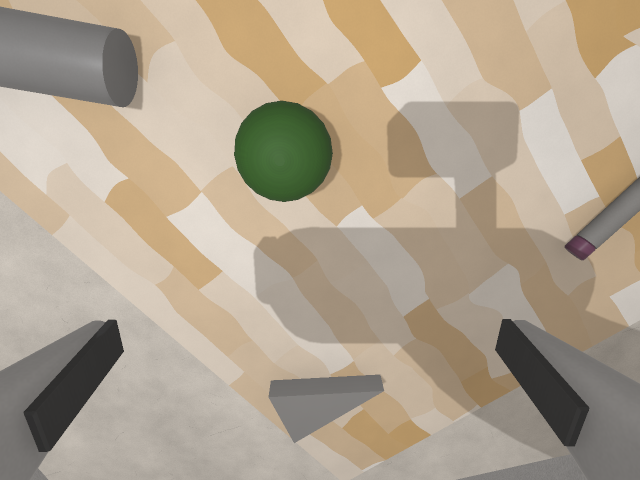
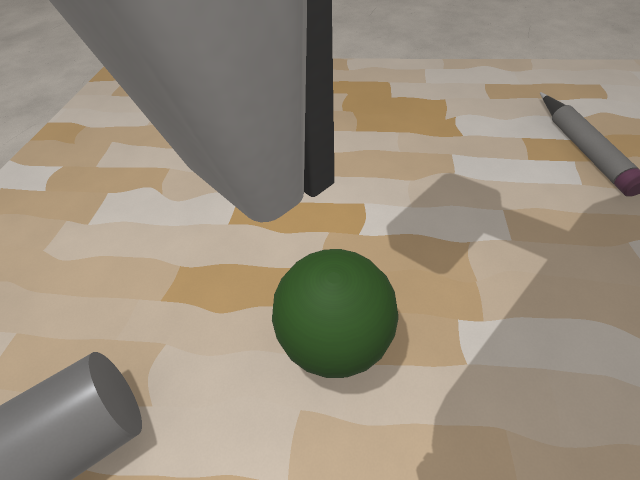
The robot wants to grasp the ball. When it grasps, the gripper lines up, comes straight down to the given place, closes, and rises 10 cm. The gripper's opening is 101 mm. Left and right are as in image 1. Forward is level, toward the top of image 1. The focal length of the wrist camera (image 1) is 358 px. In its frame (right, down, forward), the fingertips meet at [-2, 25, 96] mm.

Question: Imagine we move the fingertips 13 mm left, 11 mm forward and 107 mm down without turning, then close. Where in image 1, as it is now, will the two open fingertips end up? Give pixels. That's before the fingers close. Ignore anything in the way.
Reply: [191, 193] and [381, 194]

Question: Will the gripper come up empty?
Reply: Yes.

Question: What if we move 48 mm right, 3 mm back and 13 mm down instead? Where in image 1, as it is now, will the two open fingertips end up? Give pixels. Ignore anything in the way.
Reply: [304, 315] and [630, 314]

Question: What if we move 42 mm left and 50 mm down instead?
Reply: [74, 258] and [332, 258]
